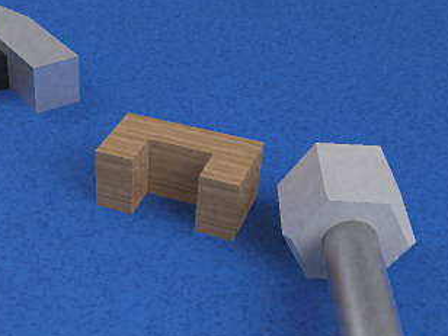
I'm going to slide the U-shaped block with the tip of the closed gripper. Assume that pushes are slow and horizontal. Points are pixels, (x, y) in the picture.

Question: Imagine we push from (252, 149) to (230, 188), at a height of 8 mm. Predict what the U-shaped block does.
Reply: It slides, and turns clockwise by about 20° (seen from above).
